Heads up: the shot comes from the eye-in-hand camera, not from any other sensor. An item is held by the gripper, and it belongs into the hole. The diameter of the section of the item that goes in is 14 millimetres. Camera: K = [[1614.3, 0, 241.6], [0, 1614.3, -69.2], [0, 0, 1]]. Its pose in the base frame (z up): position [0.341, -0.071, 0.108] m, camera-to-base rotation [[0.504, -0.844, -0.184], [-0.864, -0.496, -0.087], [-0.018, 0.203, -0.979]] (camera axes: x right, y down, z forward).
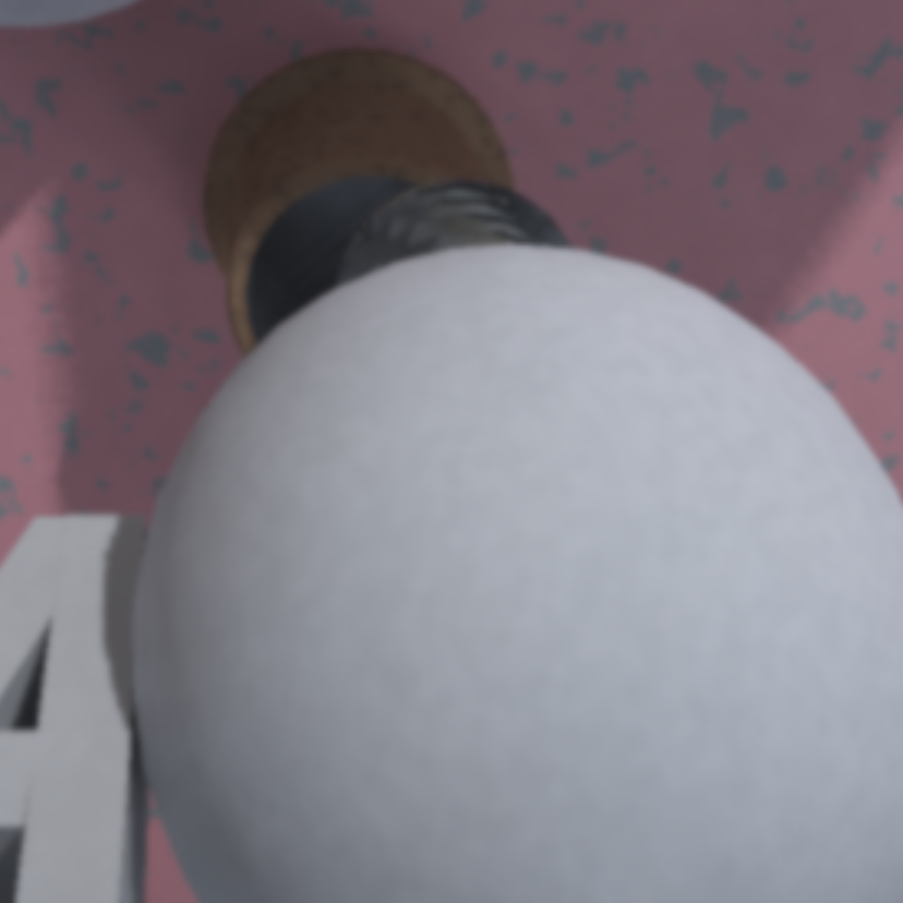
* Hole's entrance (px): (371, 295)
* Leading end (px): (458, 289)
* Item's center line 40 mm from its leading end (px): (556, 817)
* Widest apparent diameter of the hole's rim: 252 px
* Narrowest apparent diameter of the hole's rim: 234 px
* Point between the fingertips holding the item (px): (498, 579)
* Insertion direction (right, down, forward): [0.02, -0.20, 0.98]
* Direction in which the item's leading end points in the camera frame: [0.05, -0.20, 0.98]
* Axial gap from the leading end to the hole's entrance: 0.65 cm
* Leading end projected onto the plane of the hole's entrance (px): (446, 244)
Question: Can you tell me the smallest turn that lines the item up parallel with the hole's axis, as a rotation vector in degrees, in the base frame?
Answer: [2, 1, 0]
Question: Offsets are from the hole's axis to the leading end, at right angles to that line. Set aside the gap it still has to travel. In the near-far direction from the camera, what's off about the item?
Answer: It's too near the camera.
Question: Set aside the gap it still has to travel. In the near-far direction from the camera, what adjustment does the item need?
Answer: Move it farther from the camera.
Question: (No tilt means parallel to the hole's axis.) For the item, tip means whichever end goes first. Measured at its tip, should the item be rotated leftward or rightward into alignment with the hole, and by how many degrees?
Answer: Leftward, 2.0°
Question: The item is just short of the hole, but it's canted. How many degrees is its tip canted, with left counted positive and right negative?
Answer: -2.0°
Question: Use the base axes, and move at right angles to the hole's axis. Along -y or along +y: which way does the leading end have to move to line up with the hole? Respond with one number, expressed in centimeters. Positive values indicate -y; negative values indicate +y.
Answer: -0.21
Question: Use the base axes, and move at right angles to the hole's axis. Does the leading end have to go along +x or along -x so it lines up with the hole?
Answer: -x
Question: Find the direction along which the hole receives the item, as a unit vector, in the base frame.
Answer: [0.00, 0.00, -1.00]
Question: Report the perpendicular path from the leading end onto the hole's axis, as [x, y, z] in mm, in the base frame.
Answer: [-5.1, 2.1, 0.0]
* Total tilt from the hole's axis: 2.0°
